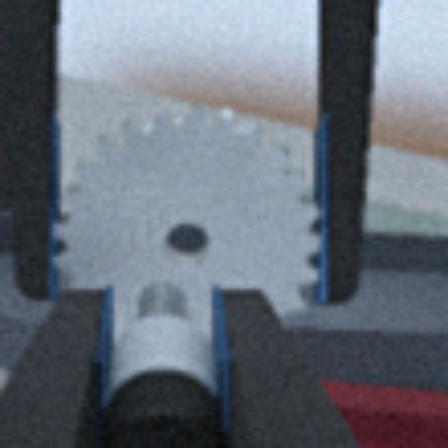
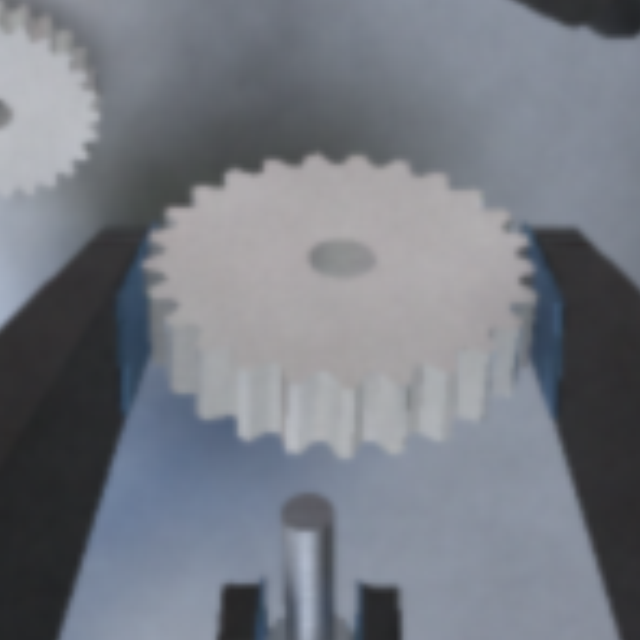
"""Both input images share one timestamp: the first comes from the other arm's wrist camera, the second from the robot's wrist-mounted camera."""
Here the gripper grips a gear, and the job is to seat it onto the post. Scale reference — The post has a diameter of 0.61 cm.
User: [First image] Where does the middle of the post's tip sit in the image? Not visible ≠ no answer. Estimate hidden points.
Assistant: [162, 304]
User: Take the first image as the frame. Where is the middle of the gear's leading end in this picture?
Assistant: [187, 245]
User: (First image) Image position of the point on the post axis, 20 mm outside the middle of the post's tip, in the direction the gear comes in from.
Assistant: [162, 263]
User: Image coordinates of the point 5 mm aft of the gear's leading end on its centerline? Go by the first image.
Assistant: [187, 238]
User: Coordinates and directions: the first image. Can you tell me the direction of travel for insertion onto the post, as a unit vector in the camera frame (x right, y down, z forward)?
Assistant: [0.00, 0.29, -0.96]
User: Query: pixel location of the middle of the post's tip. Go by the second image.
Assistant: [308, 512]
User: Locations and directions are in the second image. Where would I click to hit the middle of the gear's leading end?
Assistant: [338, 324]
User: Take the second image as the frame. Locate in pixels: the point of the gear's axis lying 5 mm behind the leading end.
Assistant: [340, 284]
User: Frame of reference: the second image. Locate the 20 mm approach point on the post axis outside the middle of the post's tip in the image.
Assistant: [305, 378]
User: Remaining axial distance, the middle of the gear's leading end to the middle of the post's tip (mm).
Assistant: 27.8 mm
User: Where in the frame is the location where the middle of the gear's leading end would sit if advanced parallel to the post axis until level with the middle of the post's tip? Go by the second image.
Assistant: [338, 517]
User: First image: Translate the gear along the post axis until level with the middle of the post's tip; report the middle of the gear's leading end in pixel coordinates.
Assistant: [191, 299]
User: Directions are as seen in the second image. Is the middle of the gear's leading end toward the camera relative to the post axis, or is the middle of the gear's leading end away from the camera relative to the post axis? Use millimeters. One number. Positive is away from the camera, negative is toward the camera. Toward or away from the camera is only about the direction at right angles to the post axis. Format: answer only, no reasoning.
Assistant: -0.8
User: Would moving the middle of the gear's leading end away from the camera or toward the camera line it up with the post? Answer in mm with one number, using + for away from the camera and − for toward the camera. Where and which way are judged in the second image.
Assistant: +0.8
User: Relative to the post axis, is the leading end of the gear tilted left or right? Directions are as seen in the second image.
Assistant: Left
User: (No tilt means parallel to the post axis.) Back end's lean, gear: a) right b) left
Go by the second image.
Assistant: a
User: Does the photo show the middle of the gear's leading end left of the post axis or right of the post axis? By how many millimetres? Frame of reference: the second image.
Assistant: Right, 3.4 mm
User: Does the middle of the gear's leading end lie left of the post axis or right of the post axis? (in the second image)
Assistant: Right
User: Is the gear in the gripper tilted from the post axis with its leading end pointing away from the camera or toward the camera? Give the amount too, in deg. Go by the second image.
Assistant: Toward, 1 deg
